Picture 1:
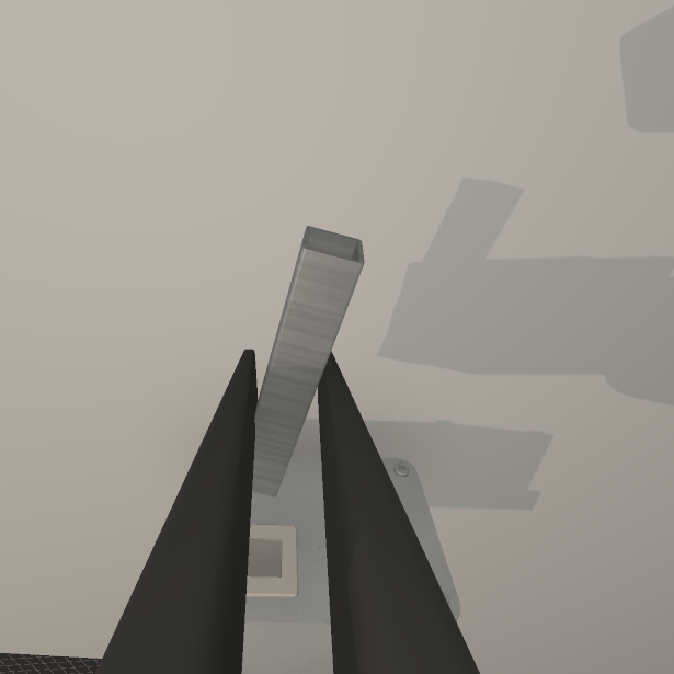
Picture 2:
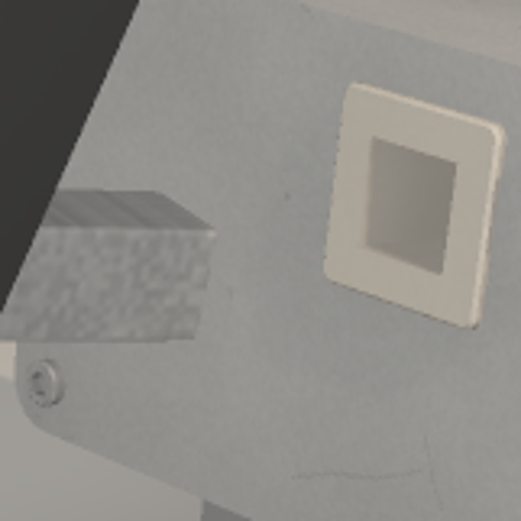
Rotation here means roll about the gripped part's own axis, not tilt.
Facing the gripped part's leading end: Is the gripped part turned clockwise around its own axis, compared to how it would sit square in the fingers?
No
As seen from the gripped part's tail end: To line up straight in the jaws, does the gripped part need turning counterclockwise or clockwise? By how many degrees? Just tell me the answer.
Counterclockwise, 6°
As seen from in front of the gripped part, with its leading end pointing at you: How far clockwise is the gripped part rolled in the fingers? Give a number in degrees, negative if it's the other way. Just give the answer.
-6
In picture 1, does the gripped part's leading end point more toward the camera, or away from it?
Away
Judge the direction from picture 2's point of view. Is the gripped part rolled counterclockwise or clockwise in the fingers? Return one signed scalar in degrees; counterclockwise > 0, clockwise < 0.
-6
